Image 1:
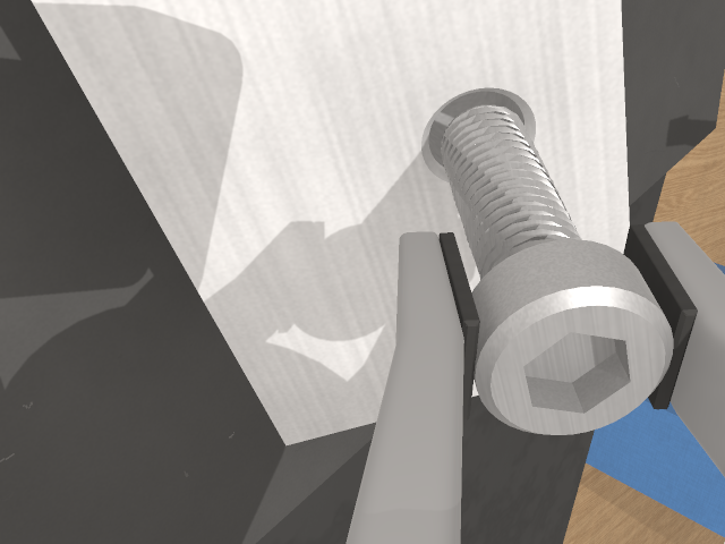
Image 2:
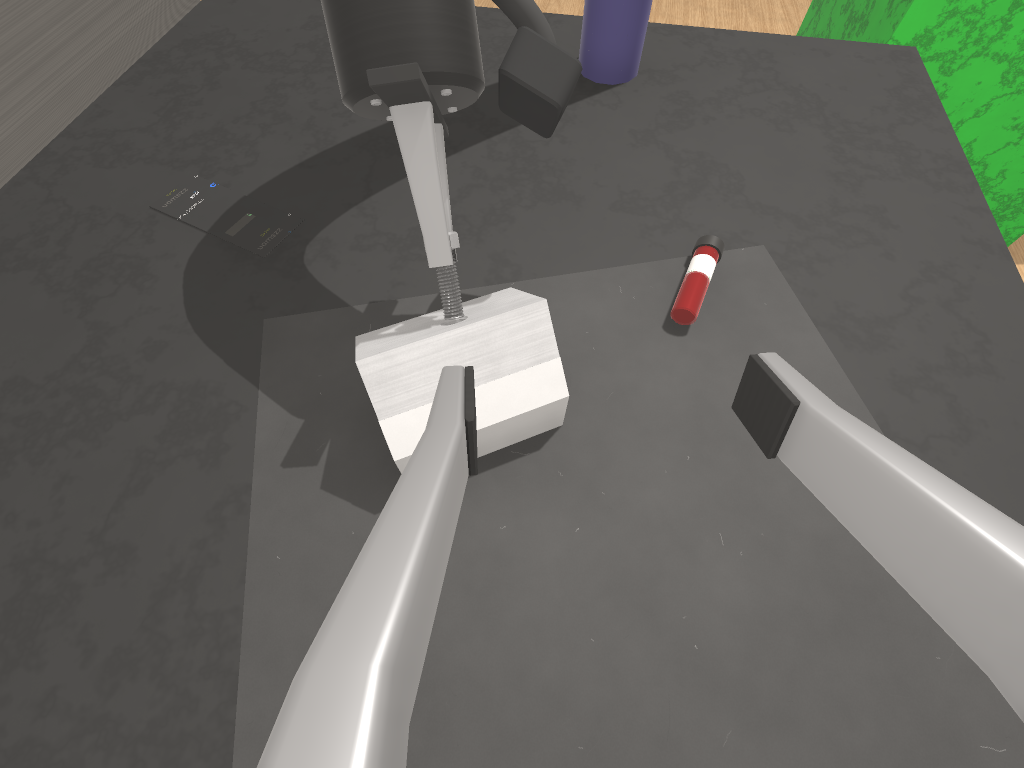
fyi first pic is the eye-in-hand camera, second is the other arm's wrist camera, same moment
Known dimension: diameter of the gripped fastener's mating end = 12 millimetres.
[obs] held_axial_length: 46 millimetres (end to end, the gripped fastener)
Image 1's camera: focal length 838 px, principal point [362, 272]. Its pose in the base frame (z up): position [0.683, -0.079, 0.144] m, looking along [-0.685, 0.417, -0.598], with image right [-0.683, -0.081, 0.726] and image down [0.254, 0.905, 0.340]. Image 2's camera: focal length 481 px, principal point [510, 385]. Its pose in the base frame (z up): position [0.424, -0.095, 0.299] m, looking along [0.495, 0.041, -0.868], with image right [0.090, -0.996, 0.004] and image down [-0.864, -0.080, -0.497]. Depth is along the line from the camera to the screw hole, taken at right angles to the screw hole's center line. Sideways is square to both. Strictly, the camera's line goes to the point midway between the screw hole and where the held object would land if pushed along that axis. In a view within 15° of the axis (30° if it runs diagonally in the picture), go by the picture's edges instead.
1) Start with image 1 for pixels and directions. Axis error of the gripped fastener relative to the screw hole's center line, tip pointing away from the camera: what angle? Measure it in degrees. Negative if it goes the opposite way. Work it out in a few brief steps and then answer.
If it were straight, the gripped fastener would be seen about 38° from end-on
It's seen about 30° from end-on
Its rear end leans 38 - 30 = 8° towards the camera, so its tip points away from the camera
Answer: 8
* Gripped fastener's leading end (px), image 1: [482, 142]
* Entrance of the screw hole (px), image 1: [478, 139]
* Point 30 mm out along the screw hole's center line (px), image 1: [540, 290]
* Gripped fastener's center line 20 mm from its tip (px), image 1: [515, 222]
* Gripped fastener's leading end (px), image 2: [454, 317]
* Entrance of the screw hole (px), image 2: [454, 320]
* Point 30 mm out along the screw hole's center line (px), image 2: [438, 268]
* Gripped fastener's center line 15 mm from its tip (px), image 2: [449, 290]
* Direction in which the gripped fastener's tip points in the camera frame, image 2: [0.13, 0.94, 0.31]
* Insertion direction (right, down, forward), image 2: [0.25, 0.90, 0.36]
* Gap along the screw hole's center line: 1.8 mm
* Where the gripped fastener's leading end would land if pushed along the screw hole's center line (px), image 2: [455, 320]
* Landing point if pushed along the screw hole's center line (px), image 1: [479, 135]
